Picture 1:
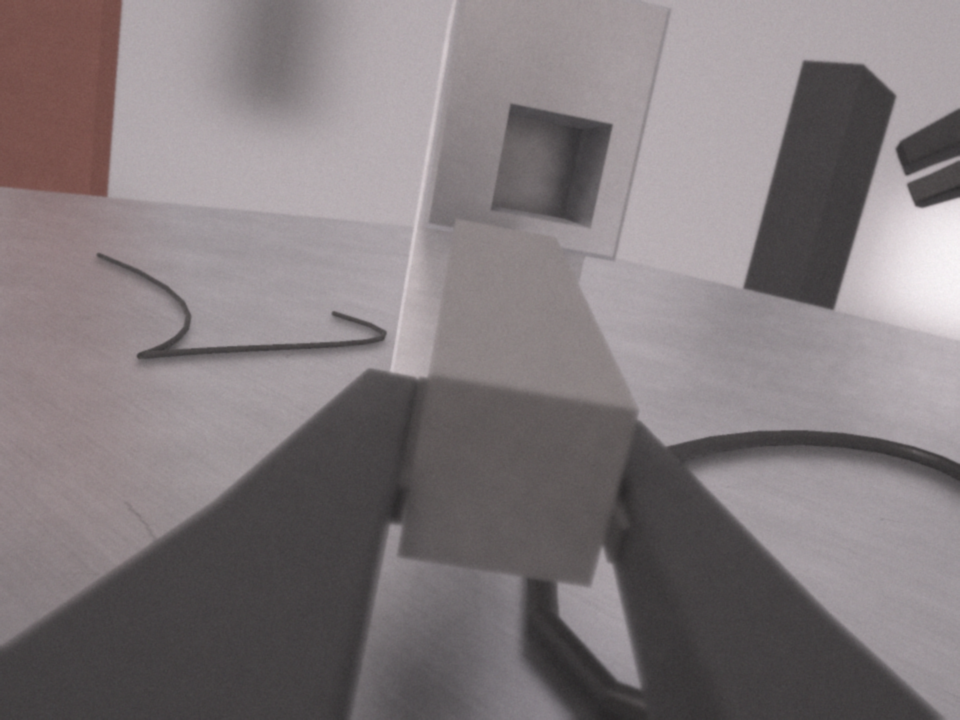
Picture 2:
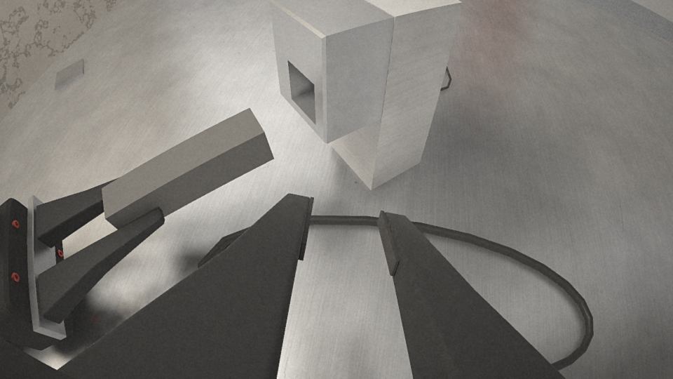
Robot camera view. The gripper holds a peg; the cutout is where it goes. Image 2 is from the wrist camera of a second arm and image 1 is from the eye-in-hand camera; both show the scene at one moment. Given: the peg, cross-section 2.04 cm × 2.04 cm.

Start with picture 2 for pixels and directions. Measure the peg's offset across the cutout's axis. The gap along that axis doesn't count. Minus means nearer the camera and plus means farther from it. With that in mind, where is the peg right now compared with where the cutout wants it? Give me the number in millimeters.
+23.7 mm
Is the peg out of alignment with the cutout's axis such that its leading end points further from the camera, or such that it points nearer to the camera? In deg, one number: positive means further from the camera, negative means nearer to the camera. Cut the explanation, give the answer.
-7.1
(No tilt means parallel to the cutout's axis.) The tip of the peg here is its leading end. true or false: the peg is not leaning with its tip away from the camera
true
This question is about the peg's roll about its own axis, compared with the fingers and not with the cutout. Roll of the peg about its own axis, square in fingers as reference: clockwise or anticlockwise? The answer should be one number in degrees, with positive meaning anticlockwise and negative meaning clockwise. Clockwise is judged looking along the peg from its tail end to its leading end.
+1.4
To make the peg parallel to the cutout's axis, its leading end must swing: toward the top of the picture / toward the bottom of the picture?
down
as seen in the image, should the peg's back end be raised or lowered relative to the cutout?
it should be raised.
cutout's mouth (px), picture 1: (551, 167)
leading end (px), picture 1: (496, 277)
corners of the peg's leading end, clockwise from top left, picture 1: (455, 218), (556, 237), (535, 332), (438, 315)
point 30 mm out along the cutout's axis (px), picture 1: (579, 169)
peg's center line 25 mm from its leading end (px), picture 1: (499, 311)
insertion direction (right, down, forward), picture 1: [-0.09, -0.25, 0.97]
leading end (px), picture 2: (261, 133)
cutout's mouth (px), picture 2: (301, 92)
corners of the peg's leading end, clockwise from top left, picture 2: (249, 107), (264, 131), (274, 158), (259, 134)
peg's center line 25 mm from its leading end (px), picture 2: (217, 155)
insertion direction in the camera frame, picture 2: [0.83, -0.45, 0.33]
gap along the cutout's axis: 19.1 mm
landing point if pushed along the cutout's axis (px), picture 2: (294, 118)
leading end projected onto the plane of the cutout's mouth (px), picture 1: (487, 265)
